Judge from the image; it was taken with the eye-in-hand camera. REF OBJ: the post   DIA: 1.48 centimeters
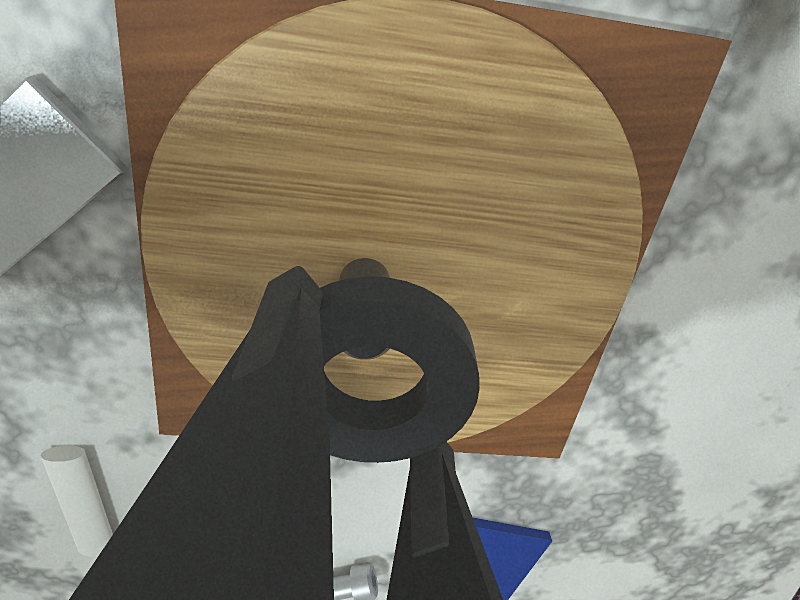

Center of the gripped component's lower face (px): [374, 362]
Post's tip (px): [365, 340]
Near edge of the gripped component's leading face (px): [372, 275]
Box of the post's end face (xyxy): [342, 320, 388, 358]
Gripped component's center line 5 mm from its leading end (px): [373, 376]
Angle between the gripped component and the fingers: 0.3°
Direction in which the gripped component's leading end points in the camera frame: [0.00, -0.55, 0.84]
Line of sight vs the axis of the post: 35.3°
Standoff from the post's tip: 8.8 mm
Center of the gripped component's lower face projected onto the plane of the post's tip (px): [373, 340]
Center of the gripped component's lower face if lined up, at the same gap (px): [365, 361]
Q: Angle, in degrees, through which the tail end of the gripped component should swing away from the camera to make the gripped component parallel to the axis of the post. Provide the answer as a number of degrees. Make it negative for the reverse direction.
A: -1.9
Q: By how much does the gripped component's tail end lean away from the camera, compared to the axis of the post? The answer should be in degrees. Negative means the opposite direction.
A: 1.9
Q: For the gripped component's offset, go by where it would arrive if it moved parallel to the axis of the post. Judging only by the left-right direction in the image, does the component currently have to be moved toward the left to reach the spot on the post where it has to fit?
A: Yes
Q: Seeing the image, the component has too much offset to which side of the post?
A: The right
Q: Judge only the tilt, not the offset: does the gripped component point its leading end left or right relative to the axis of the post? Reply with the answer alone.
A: Right
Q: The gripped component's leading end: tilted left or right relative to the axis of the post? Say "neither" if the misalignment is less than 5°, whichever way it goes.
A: neither
